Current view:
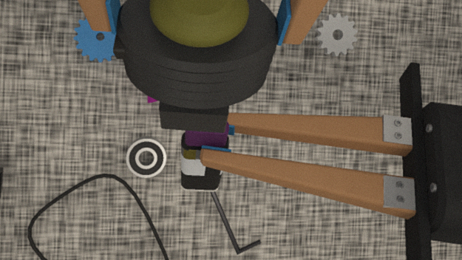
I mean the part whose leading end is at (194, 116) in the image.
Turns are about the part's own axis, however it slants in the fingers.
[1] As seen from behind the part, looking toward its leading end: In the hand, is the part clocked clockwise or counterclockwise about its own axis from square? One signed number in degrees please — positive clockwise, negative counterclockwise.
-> 1.0
